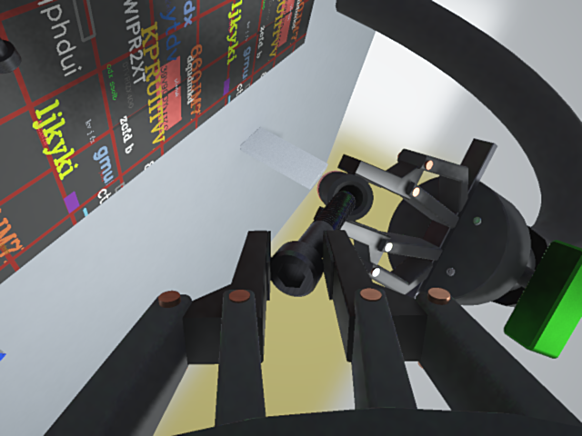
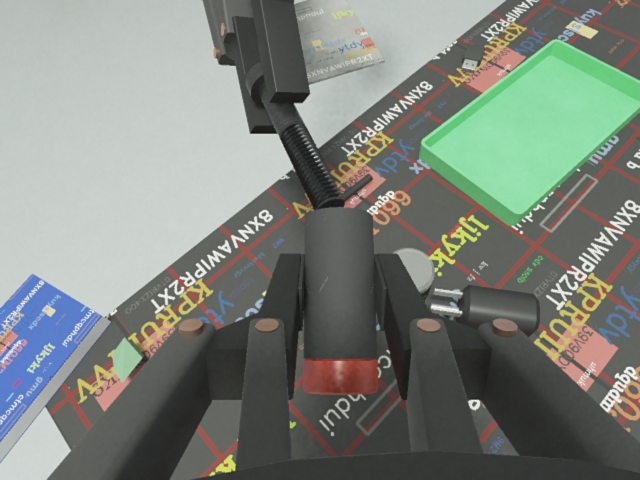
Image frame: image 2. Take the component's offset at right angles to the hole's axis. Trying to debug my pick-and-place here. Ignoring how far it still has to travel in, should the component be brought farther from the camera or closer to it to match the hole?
Closer
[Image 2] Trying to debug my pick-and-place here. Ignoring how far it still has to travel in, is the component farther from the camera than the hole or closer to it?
Farther
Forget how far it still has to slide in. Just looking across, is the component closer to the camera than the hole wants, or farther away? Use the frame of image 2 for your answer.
farther away
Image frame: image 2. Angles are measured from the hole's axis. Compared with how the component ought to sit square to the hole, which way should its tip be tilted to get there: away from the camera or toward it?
Away from the camera
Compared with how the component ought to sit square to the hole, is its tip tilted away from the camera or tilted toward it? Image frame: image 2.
Toward it
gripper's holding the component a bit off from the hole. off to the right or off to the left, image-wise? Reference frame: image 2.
to the left
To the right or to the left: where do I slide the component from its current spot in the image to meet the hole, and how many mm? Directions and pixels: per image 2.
To the right, 2.3 mm
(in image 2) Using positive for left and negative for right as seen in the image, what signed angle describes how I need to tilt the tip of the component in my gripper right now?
22°
